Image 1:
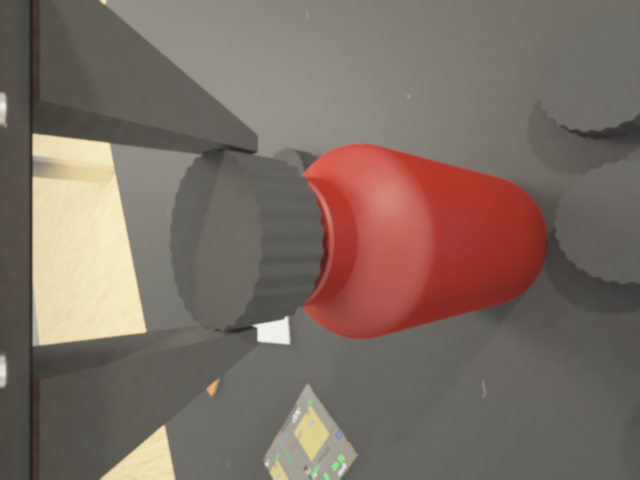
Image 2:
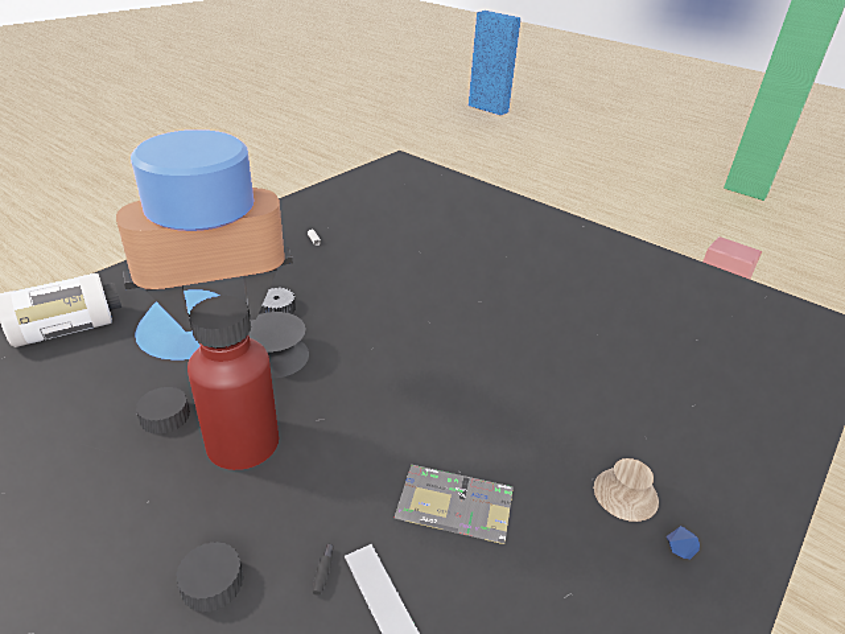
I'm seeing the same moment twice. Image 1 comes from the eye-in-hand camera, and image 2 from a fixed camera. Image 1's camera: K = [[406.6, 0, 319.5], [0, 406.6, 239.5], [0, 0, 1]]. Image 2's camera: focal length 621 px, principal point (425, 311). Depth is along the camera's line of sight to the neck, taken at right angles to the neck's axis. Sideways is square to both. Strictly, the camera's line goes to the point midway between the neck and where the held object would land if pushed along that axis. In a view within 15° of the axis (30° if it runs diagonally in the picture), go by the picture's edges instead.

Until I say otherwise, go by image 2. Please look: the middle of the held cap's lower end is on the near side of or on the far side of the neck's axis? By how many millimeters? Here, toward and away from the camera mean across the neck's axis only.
0.4 mm to the far side
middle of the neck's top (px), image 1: (284, 241)
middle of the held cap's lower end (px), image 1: (267, 239)
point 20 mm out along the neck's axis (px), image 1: (217, 241)
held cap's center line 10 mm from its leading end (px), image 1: (233, 239)
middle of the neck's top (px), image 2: (224, 336)
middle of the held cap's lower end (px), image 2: (222, 329)
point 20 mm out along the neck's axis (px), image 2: (220, 314)
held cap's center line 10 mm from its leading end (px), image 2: (220, 319)
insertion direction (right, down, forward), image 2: [-0.05, 0.81, 0.59]
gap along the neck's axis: 5.8 mm
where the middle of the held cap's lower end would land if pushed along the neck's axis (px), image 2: (223, 336)
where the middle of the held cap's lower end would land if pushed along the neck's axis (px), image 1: (284, 240)
